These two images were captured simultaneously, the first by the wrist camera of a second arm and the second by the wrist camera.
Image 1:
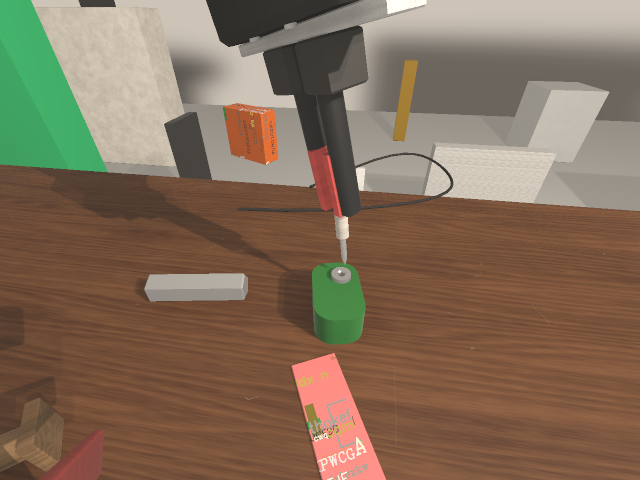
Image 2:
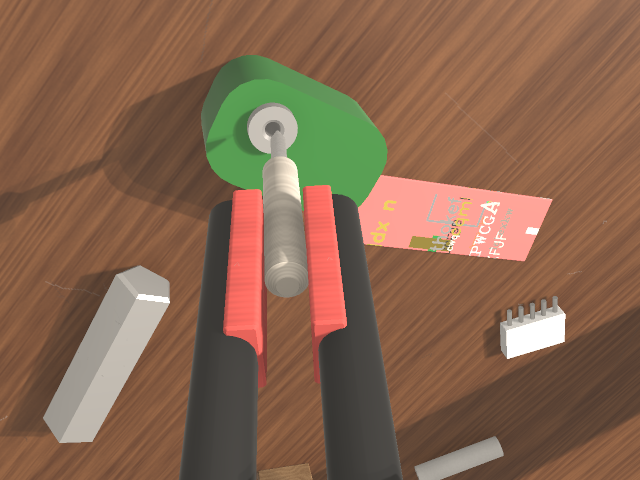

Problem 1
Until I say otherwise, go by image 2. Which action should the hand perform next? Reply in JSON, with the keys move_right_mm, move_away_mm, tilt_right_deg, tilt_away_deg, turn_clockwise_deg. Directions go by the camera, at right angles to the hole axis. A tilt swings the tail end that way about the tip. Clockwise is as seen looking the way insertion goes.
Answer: {"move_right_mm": -0.9, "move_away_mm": 2.4, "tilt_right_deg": 8, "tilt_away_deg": 0, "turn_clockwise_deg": 0}
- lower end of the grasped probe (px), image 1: (344, 264)
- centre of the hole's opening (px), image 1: (341, 273)
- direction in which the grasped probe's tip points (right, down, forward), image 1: [0.11, 0.85, 0.52]
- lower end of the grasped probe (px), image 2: (277, 131)
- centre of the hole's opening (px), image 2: (273, 130)
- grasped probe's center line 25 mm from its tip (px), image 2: (280, 176)
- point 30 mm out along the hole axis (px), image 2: (292, 176)
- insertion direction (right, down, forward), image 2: [-0.21, -0.51, 0.84]
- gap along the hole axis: 7.1 mm
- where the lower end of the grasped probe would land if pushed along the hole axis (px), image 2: (273, 121)
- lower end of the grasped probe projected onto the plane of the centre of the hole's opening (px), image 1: (344, 272)
